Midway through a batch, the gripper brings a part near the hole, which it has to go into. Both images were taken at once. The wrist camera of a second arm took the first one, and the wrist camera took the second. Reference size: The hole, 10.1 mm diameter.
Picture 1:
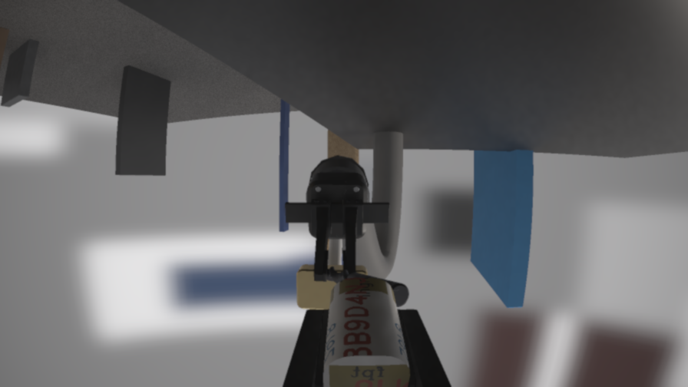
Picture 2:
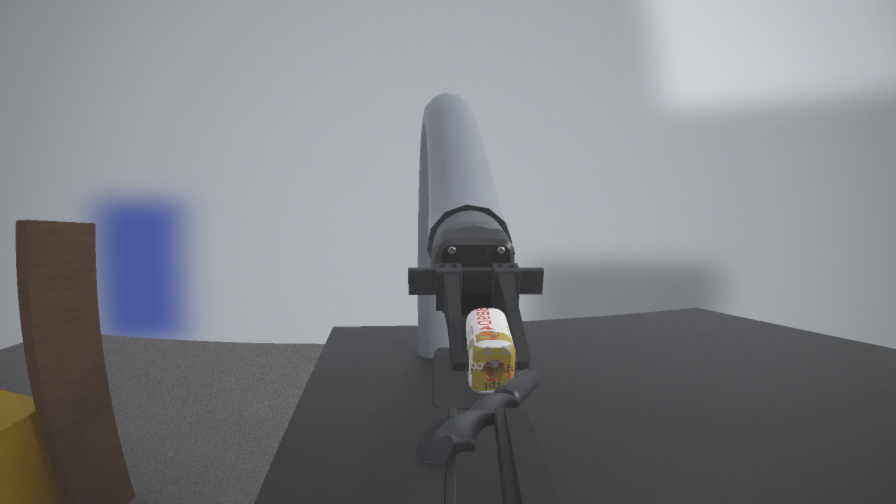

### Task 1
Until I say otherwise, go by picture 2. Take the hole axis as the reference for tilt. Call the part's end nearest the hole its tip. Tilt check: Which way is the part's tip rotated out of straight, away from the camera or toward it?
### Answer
The tip is rotated 28° away from the camera.

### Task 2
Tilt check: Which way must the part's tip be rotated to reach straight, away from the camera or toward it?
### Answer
The tip must be rotated 28° toward the camera.

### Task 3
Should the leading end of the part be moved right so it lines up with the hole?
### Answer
no

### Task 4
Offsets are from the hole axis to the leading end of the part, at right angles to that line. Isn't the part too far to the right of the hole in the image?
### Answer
Yes

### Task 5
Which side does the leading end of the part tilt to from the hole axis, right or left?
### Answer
right
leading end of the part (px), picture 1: (399, 295)
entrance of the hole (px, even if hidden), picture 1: (362, 309)
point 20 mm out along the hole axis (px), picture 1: (361, 279)
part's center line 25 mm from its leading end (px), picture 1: (371, 286)
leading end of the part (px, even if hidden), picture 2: (529, 379)
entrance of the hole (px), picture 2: (493, 369)
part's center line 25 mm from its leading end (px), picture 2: (517, 389)
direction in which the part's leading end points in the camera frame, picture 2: [0.35, 0.14, 0.92]
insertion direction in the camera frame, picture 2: [0.00, -0.27, 0.96]
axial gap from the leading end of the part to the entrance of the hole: 10.1 mm
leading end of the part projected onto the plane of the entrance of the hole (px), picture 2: (525, 366)
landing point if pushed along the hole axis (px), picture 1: (403, 311)
